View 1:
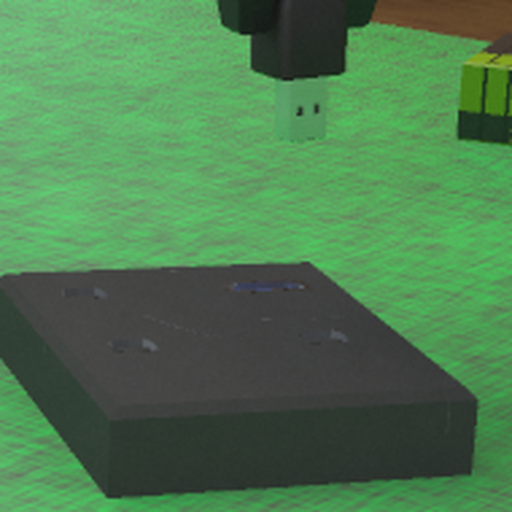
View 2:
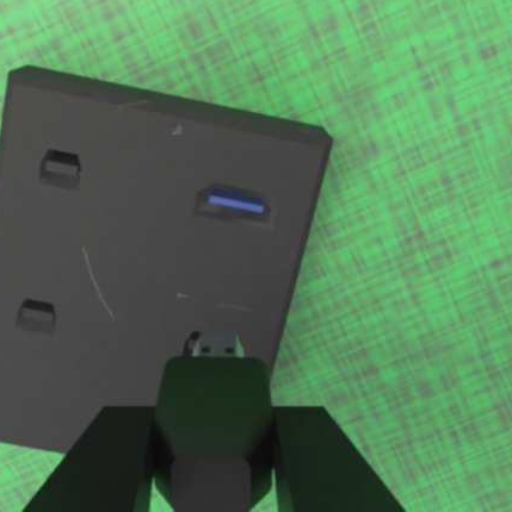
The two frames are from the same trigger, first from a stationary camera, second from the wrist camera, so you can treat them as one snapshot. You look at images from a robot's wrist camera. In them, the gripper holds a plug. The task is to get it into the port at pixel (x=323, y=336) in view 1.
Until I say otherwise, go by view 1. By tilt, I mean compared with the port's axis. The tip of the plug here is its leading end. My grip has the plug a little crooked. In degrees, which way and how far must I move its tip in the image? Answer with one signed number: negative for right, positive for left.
2.7°
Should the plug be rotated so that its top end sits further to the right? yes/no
yes
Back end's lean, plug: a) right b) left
b
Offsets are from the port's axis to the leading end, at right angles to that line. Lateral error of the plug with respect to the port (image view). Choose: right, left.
Left
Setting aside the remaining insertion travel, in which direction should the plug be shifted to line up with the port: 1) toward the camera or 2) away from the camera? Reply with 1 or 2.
1
